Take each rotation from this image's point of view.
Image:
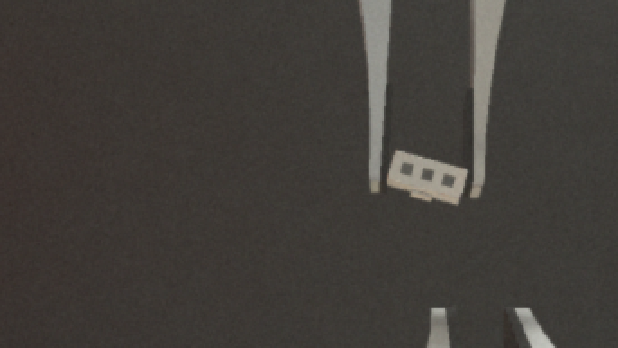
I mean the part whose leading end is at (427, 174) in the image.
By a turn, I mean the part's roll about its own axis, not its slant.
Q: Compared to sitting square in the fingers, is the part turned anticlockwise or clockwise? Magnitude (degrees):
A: clockwise, 12 degrees
